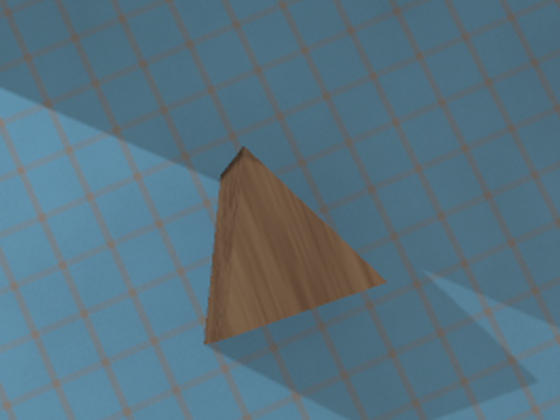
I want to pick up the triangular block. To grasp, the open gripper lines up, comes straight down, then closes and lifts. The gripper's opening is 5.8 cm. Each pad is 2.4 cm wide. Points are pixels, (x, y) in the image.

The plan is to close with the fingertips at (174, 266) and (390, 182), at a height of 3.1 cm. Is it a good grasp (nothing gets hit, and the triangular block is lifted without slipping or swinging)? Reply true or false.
false
